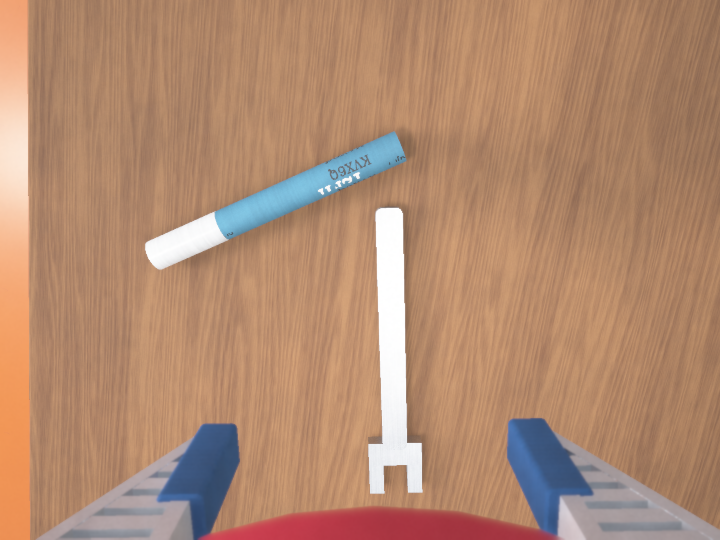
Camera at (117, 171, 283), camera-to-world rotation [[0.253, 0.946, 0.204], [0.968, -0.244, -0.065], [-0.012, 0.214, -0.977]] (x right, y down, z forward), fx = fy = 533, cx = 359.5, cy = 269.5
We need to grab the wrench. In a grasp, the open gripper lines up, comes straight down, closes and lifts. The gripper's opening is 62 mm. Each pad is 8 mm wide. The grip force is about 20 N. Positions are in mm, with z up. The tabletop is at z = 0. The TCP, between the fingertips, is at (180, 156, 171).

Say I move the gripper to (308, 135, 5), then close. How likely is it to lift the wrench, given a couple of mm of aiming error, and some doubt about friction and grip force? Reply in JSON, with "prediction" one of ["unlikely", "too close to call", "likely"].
{"prediction": "too close to call"}

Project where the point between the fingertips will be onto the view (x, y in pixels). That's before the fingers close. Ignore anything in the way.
(389, 491)

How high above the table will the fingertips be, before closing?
5 mm

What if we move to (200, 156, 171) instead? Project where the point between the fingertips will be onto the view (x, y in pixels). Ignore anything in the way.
(393, 516)

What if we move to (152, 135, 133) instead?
(276, 306)

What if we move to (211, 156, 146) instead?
(398, 492)

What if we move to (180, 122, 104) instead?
(276, 364)

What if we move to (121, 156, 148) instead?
(312, 184)

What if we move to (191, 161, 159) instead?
(399, 452)

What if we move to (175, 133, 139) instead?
(289, 385)
